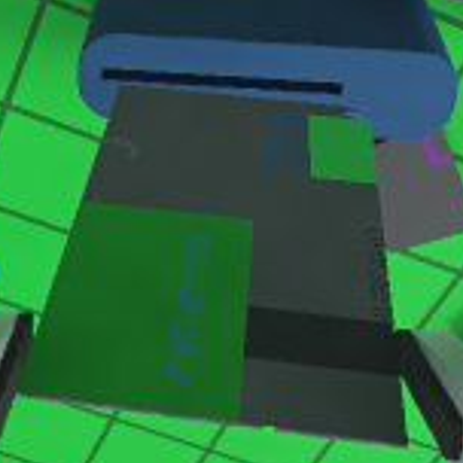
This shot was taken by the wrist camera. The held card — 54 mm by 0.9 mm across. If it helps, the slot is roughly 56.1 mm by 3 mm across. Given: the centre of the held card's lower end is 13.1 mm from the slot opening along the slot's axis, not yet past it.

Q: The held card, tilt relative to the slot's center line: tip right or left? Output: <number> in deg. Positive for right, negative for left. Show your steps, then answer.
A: Tip at [242, 97]
50 mm back along its center line: [226, 248]
If it were straight, that would be at [244, 250]
The difference has a component of 18.1 px left
At about 5.89 px/mm, that's 18.1 / 5.89 = 3.1 mm
Its back end leans asin(3.1 / 50) = 4° that way, so its tip points right
Final answer: 4

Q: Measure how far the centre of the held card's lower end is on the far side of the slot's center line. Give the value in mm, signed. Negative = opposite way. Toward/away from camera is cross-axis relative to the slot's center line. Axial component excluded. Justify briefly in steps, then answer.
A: Tip at [242, 97], slot at [220, 81]
Gap along the axis ≈ 13.1 mm
Pushed straight in, it lands at [242, 67]
Its miss has a component of 14.0 px closer to the camera
Scale that way ≈ 3.75 px/mm
Offset = 14.0 / 3.75 = 3.7 mm
Final answer: -3.7

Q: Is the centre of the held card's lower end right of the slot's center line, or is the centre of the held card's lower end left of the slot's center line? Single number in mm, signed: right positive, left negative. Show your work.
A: Tip at [242, 97], slot at [220, 81]
Gap along the axis ≈ 13.1 mm
Pushed straight in, it lands at [242, 67]
Its miss has a component of 21.5 px right
Scale that way ≈ 4.34 px/mm
Offset = 21.5 / 4.34 = 5.0 mm
Final answer: 5.0

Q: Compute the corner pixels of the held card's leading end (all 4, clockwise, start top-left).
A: [126, 84], [362, 107], [361, 110], [126, 87]

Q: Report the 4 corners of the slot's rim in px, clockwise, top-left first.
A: [100, 68], [343, 83], [341, 95], [100, 79]

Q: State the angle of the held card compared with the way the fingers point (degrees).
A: 23°

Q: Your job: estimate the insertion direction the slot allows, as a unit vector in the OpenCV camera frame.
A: [0.08, -0.50, 0.86]
